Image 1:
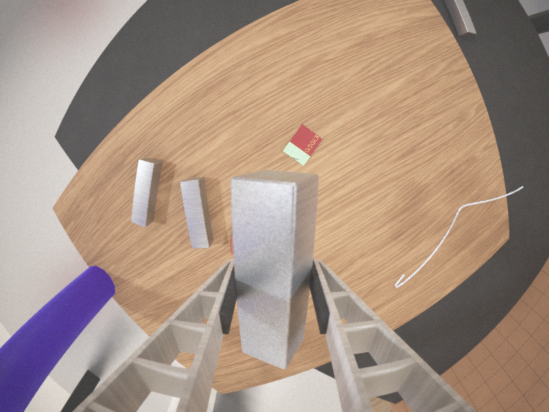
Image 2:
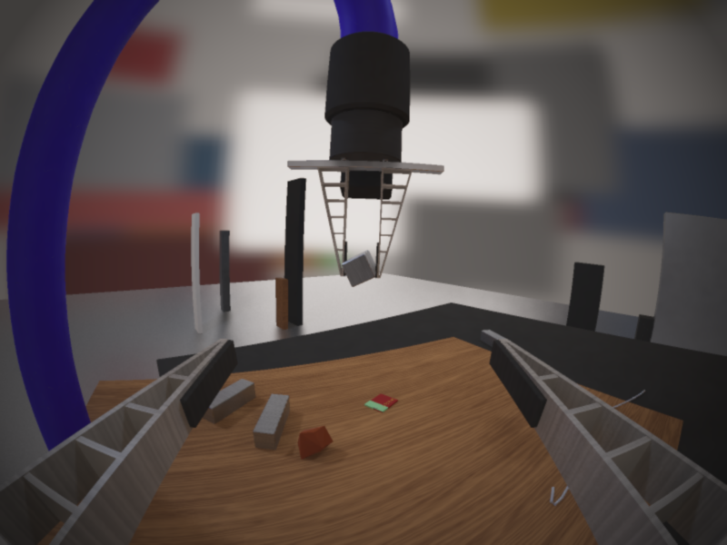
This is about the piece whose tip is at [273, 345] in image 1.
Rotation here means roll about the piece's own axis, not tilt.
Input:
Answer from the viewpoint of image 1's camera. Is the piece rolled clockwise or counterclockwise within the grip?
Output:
Clockwise
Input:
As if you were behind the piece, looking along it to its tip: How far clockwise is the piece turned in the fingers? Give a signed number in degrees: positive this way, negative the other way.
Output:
27
